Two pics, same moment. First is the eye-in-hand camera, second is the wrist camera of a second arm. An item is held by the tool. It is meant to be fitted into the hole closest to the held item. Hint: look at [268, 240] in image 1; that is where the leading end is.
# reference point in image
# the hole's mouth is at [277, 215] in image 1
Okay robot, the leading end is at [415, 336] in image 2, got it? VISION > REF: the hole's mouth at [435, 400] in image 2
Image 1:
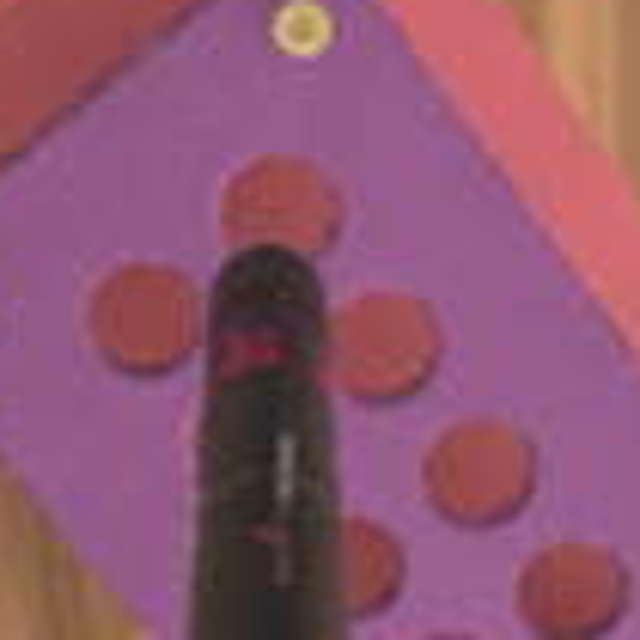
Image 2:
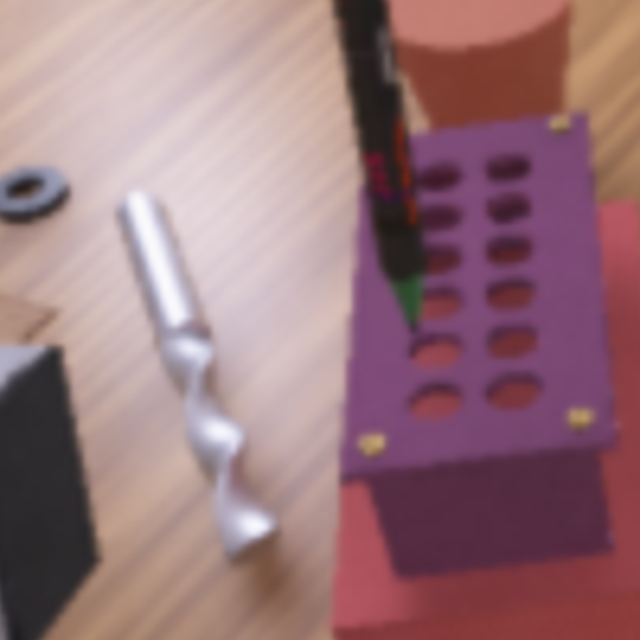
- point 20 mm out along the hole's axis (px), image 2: [411, 305]

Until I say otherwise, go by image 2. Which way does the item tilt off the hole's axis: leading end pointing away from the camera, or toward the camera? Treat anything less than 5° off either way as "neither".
neither

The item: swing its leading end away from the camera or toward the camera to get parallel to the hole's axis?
away
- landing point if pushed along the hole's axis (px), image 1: [264, 194]
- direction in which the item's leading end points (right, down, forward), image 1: [0.00, -0.48, 0.88]

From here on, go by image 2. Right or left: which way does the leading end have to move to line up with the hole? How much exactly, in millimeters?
right, 0.5 mm
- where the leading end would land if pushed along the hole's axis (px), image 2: [434, 407]
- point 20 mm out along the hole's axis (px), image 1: [284, 279]

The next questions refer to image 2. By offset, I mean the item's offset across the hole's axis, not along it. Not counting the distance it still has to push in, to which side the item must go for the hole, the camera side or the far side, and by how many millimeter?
To the far side, 1.8 mm.
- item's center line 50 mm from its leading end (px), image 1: [268, 533]
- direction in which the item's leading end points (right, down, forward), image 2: [0.03, 0.74, 0.67]

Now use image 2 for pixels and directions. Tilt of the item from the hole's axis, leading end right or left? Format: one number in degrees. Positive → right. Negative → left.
-4

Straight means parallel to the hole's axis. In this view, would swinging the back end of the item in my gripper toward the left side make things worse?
No

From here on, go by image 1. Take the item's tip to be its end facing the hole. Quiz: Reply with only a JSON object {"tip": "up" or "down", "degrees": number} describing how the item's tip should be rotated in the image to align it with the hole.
{"tip": "down", "degrees": 4}
